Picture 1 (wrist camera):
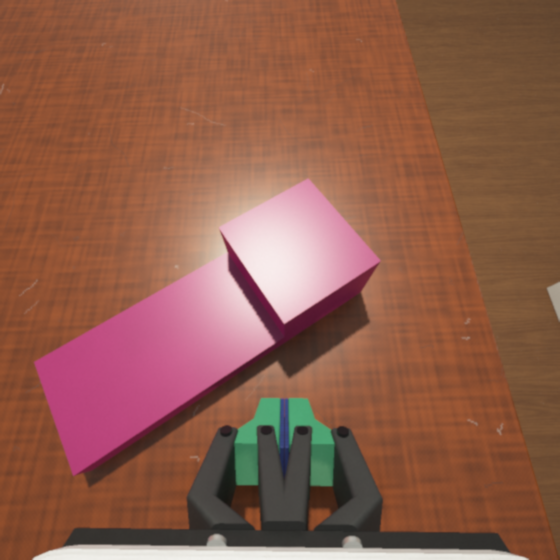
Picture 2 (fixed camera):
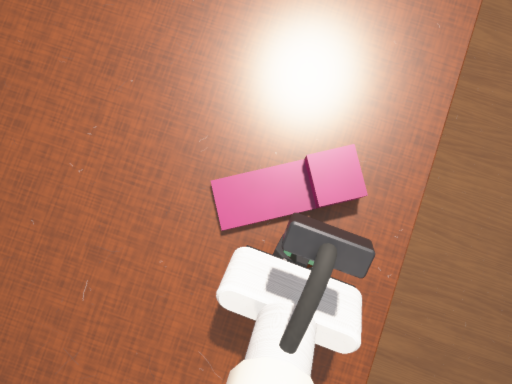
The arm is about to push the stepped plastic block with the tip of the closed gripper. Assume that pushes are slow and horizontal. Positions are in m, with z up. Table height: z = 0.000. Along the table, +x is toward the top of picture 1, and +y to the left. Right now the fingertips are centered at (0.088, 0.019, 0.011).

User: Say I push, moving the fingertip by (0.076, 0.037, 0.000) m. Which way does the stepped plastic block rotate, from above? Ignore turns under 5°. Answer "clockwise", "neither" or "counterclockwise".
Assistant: clockwise

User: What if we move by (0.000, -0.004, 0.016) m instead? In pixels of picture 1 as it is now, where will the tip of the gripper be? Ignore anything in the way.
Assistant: (294, 416)

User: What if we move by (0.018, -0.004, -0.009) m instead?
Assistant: (292, 377)

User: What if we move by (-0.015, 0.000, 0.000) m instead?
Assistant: (284, 452)
